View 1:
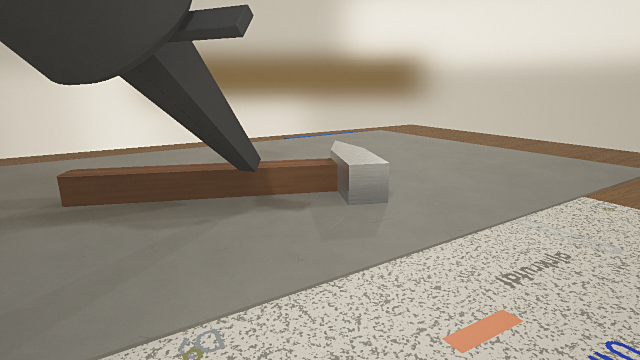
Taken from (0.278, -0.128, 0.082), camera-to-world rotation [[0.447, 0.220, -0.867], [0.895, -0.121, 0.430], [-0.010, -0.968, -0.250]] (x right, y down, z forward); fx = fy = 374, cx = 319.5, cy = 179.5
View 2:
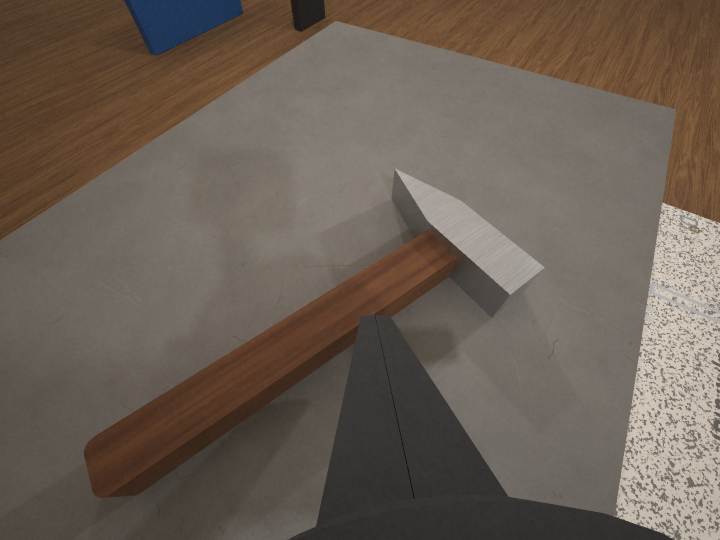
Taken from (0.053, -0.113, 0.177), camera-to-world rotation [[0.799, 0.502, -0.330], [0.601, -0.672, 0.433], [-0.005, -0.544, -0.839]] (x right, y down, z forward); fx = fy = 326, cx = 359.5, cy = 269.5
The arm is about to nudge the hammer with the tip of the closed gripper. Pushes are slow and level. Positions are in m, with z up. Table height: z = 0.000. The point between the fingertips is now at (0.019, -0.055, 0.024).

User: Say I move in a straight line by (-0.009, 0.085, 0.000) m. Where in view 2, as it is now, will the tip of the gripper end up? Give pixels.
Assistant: (441, 215)

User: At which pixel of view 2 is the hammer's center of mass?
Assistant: (445, 252)

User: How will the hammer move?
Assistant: It slides, and turns clockwise by about 30° (seen from above).
